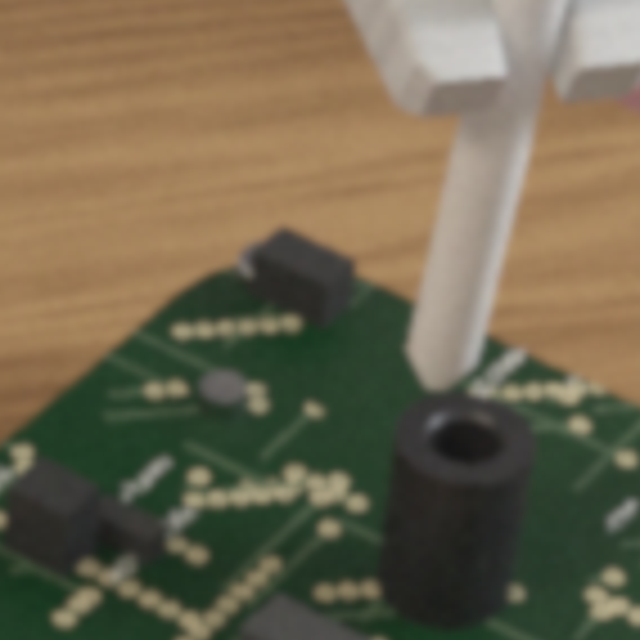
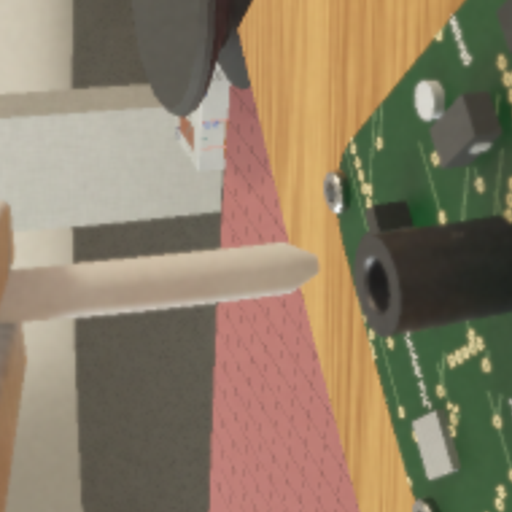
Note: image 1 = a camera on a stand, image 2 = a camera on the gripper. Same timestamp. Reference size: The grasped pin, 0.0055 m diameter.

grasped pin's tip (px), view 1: (435, 380)
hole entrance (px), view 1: (465, 437)
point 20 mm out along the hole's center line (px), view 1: (495, 239)
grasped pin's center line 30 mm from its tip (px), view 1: (504, 90)
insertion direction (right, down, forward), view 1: [-0.03, 0.66, 0.75]
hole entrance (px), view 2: (376, 286)
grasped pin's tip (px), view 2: (316, 264)
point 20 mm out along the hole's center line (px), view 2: (201, 312)
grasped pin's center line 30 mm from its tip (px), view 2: (32, 294)
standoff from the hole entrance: 7.0 mm
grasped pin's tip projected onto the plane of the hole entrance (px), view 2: (375, 255)
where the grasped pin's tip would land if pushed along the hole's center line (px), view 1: (426, 447)
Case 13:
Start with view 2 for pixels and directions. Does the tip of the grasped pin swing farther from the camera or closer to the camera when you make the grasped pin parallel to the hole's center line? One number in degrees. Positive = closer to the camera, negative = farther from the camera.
-6
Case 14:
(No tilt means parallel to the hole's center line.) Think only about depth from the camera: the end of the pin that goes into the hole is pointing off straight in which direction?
Toward the camera
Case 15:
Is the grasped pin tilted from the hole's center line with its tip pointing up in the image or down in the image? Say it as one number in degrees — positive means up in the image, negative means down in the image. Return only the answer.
-1
